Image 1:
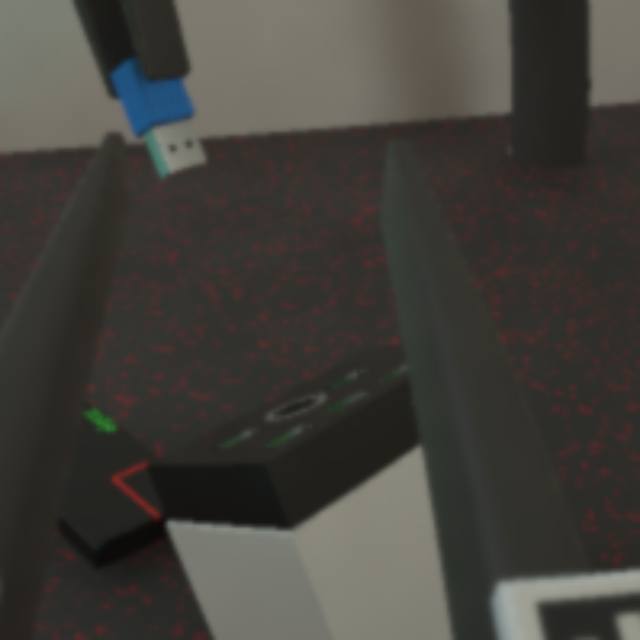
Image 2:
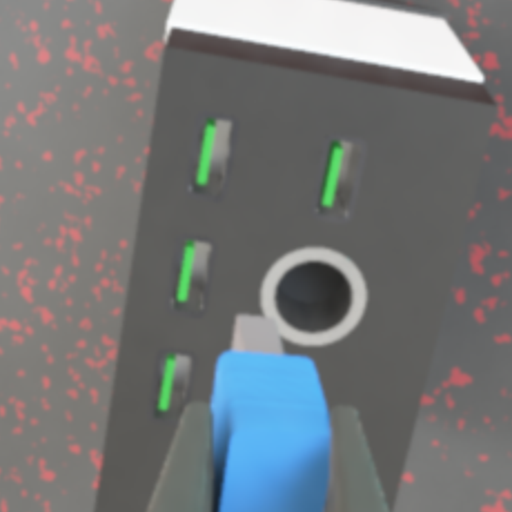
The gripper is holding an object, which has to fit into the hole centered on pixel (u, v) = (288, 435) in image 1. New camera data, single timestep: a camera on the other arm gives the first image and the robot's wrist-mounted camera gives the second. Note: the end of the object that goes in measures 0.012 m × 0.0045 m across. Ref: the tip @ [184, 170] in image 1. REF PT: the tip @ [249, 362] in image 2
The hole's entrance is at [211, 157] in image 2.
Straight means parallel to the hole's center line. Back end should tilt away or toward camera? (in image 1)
toward

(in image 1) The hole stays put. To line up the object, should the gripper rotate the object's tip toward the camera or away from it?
Rotate the tip 4° away from the camera.

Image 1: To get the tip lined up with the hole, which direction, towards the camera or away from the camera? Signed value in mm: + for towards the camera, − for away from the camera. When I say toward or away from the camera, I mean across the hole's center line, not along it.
7.6

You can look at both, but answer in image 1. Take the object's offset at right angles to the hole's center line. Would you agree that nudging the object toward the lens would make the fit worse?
No

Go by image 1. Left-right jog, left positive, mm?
-1.3 mm

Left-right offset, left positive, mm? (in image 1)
1.3 mm

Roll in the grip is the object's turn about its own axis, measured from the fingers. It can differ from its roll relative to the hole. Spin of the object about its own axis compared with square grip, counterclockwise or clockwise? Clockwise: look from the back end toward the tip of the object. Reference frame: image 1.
clockwise

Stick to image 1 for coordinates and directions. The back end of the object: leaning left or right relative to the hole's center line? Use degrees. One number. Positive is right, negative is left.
-3

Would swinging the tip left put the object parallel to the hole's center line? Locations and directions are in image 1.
yes
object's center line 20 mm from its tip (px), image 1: [154, 97]
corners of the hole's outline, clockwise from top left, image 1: [263, 446], [300, 425], [313, 424], [276, 446]
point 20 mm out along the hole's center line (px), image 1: [260, 359]
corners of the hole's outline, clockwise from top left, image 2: [202, 116], [233, 122], [220, 196], [189, 191]
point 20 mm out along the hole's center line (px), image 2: [207, 195]
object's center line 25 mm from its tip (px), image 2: [270, 471]
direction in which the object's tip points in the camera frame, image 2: [-0.08, -0.42, 0.90]
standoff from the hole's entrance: 69.0 mm
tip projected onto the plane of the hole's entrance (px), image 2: [250, 185]
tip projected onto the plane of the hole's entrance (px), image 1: [281, 431]

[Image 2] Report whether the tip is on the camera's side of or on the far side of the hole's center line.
far side

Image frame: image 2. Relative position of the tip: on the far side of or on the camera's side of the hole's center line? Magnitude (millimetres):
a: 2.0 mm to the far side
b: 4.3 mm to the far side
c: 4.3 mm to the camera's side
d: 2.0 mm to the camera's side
b
